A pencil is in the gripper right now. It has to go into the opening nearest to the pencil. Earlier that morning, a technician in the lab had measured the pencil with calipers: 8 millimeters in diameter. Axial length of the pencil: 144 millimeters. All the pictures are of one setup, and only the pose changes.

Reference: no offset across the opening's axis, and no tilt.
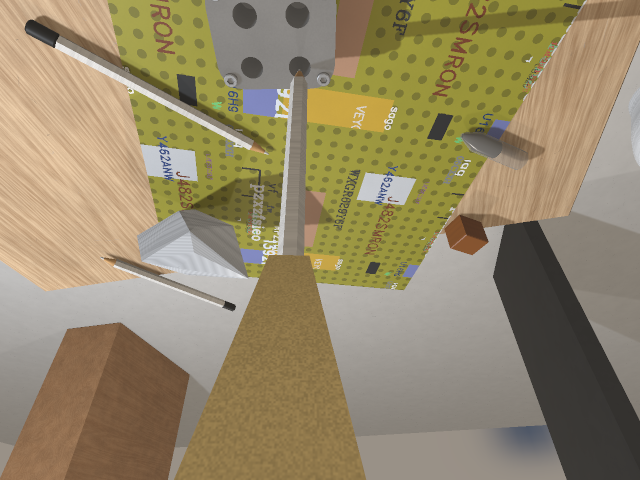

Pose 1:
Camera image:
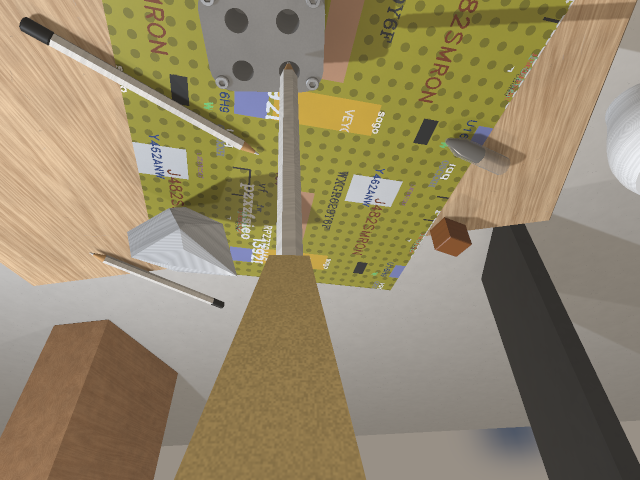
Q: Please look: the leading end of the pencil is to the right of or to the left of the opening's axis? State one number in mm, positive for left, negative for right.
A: 0.8
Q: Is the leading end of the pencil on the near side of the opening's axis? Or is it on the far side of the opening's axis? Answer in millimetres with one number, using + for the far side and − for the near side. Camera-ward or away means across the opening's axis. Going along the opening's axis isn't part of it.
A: -8.1
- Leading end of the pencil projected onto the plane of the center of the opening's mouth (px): (289, 55)
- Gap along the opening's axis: 7.0 mm

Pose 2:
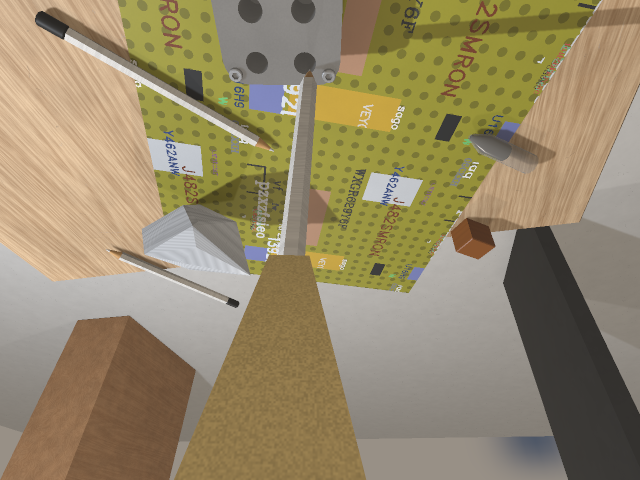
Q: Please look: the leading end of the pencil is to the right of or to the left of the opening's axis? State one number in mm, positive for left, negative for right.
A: -2.8
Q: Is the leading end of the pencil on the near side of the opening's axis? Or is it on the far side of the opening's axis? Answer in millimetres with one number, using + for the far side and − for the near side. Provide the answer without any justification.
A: 1.9
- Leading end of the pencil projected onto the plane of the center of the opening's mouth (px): (310, 68)
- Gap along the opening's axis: 2.2 mm

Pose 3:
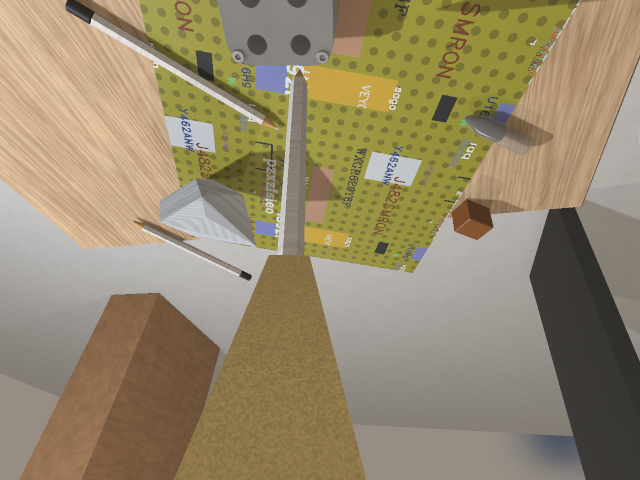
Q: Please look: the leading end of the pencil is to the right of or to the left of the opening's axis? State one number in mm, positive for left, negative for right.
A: -2.8
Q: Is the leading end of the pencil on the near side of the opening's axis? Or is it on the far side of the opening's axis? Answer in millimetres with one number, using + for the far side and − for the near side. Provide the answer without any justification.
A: -0.9
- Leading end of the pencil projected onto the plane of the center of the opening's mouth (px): (306, 45)
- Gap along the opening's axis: 25.3 mm

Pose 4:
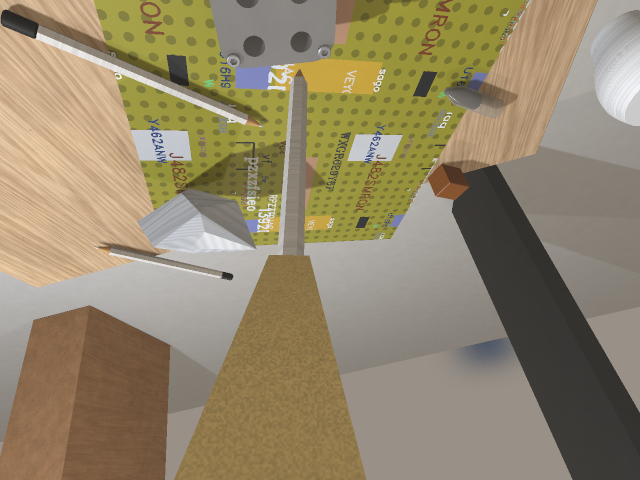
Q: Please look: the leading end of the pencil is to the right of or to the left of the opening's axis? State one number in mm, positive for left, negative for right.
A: 4.1
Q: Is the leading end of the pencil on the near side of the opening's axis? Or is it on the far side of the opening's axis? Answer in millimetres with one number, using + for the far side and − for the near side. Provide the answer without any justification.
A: 3.9
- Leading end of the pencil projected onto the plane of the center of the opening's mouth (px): (295, 51)
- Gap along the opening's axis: 15.8 mm

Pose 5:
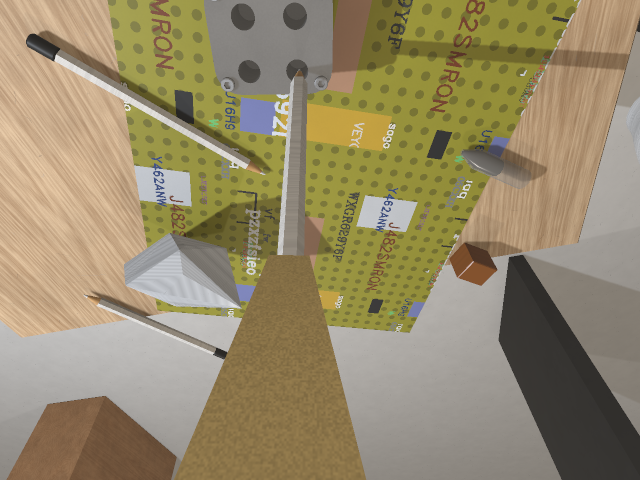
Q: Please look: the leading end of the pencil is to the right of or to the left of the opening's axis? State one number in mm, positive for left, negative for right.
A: -1.1
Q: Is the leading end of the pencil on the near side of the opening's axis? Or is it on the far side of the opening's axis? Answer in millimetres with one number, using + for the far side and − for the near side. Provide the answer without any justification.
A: -1.0
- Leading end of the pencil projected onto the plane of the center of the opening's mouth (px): (299, 69)
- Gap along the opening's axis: 0.7 mm

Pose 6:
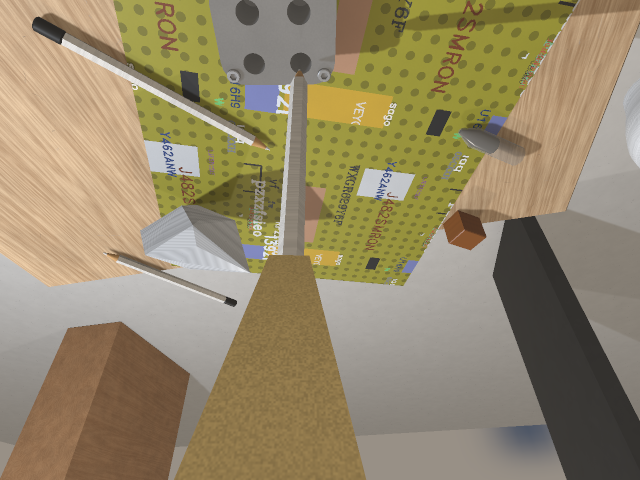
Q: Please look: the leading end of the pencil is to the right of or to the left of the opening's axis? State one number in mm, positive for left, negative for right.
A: 0.4
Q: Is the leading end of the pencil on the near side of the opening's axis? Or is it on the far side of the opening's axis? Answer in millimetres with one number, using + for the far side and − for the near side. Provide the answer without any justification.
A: -0.9
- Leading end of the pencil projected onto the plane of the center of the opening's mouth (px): (300, 61)
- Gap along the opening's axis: 8.3 mm

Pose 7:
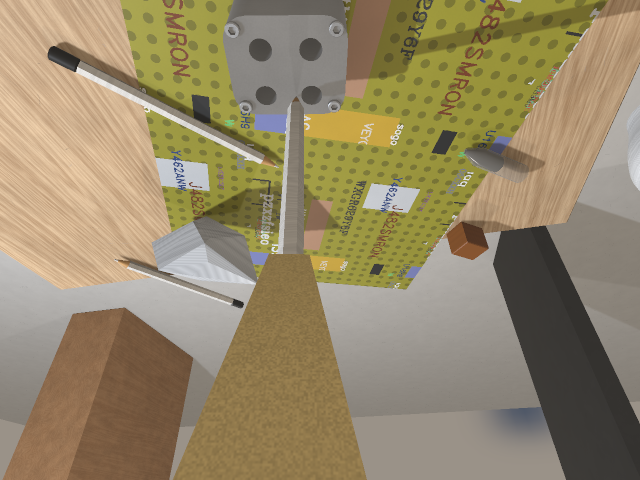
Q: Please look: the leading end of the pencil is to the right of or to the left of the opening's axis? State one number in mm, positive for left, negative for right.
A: 8.0
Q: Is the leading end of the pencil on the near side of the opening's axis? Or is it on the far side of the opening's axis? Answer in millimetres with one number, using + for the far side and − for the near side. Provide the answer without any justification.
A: 0.7
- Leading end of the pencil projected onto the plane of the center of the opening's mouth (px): (296, 95)
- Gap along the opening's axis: 0.8 mm
